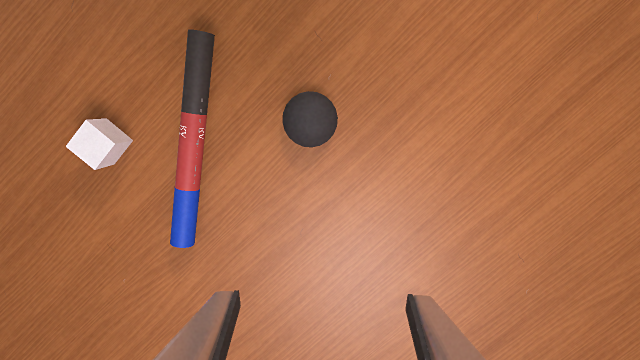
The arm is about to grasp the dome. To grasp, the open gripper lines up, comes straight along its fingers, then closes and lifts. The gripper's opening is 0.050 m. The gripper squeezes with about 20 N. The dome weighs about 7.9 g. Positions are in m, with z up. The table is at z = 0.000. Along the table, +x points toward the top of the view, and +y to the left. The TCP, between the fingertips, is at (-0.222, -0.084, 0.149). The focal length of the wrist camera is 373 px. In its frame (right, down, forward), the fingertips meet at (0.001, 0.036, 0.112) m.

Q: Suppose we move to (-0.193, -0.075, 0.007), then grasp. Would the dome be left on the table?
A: Yes

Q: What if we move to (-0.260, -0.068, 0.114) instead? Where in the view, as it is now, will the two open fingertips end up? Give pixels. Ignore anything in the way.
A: (223, 336) and (344, 339)

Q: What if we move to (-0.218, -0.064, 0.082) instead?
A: (228, 216) and (333, 218)
